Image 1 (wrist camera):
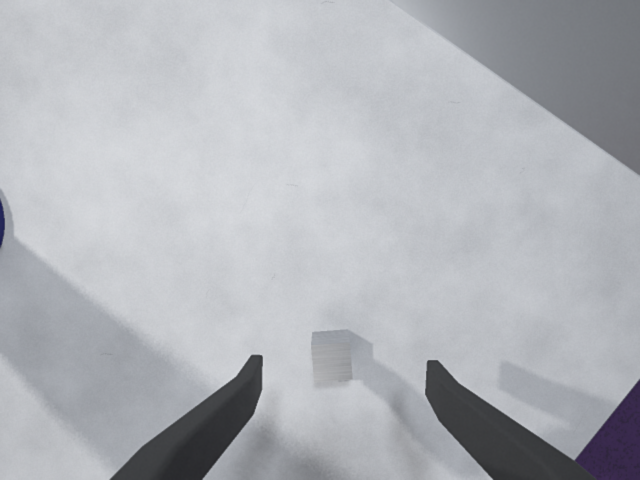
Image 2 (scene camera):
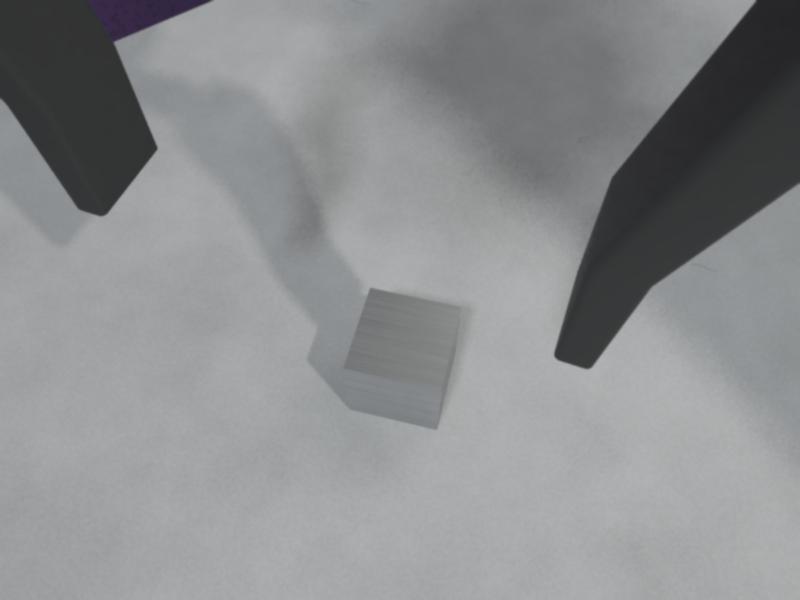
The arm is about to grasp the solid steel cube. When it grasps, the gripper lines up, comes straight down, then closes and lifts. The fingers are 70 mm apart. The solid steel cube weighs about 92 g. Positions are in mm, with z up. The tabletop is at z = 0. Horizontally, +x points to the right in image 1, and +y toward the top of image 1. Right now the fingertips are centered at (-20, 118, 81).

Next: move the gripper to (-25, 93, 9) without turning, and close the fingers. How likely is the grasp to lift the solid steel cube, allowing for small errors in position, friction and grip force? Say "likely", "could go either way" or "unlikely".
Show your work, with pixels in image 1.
Open fingertips: (274, 359) and (386, 362)
Their height above the table: 9 mm
Way in: clear.
The fingers overlap it by 14 mm from their tips.
Width at the pads: 23 mm
Once gripped, the pads press on it head-on.
Weight: about 92 g
Center of mass: (331, 354), 7 mm horizontally from the middle of where it's gripped
The pads can hold that.
Answer: likely
